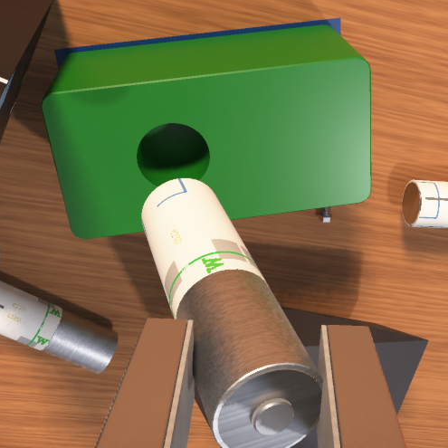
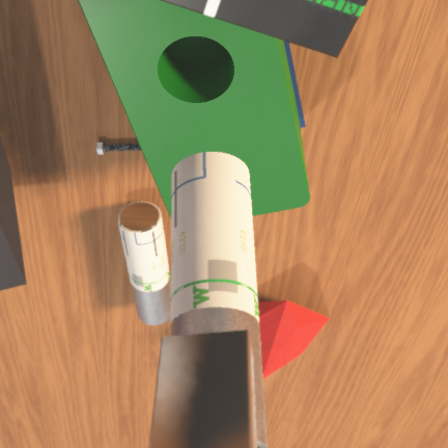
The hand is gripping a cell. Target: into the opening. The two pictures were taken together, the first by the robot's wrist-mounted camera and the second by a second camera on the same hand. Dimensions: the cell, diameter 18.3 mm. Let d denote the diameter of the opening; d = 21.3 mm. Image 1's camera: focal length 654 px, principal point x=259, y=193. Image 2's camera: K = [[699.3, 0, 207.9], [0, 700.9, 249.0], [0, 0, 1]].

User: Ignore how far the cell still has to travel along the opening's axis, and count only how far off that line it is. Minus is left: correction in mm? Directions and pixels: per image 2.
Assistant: -4 mm

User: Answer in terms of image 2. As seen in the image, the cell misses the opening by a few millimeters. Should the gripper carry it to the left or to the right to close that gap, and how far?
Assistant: To the left, 4 mm

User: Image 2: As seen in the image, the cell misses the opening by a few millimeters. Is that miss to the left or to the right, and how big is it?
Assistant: To the right, 4 mm

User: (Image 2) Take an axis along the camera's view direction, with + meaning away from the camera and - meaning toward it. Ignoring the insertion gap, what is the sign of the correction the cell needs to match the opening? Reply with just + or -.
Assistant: -

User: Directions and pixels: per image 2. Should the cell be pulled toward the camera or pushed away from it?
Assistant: pulled

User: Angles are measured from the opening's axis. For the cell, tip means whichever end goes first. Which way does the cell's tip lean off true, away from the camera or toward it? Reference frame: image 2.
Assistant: Toward
